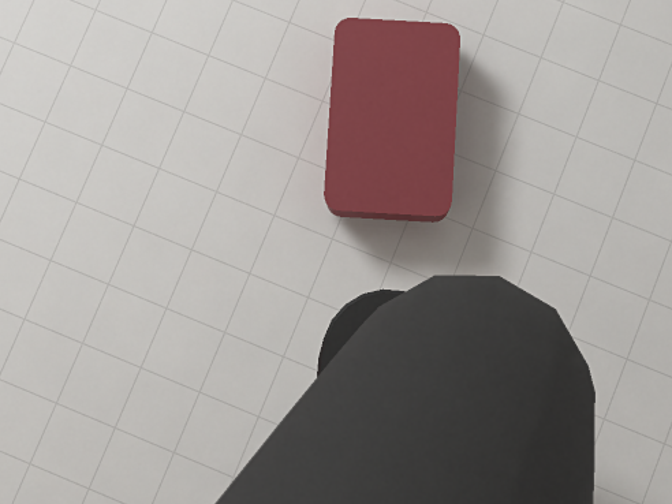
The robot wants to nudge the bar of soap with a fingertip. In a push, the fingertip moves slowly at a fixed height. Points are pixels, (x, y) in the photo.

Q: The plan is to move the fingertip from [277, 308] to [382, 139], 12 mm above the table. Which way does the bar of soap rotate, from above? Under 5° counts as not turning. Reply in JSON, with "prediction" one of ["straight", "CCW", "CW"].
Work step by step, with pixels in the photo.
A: In the photo, it goes mostly up.
The center of mass is at [392, 121].
The push's line passes through the center of mass.
Pushing up, through the center of mass, slides it with almost no turn.
Answer: {"prediction": "straight"}
